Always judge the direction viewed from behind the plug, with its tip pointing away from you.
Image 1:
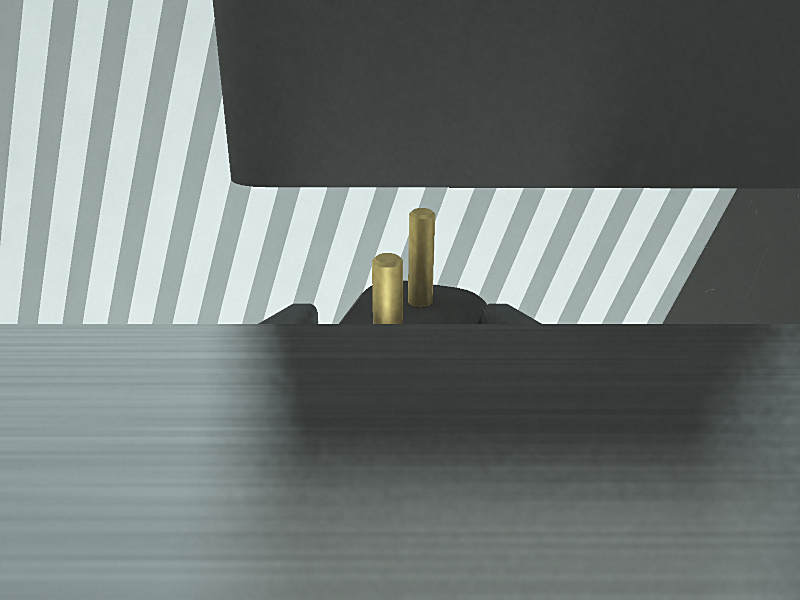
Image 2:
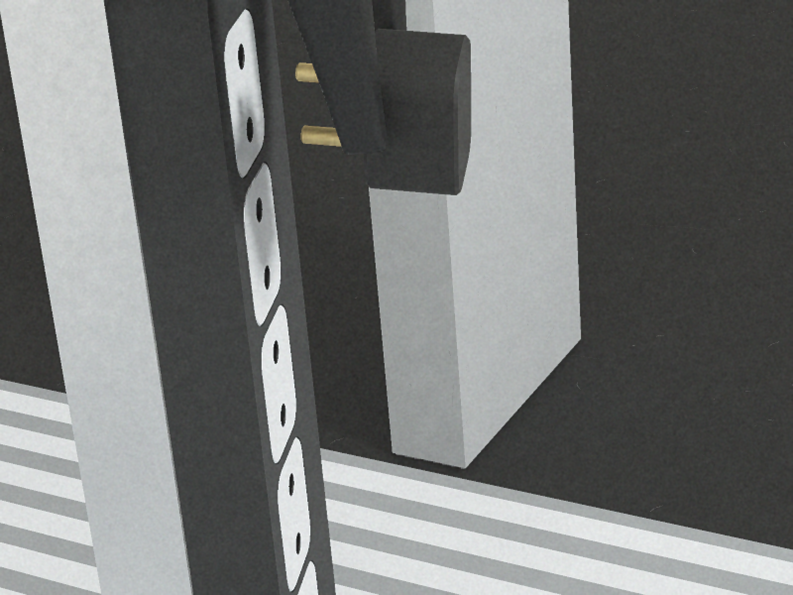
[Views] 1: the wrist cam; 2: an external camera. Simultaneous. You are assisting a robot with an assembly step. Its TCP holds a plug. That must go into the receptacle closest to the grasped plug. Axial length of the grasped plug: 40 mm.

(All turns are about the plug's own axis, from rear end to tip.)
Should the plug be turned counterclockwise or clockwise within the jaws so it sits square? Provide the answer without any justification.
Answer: clockwise

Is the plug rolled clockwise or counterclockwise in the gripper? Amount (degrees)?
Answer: counterclockwise, 16.5 degrees
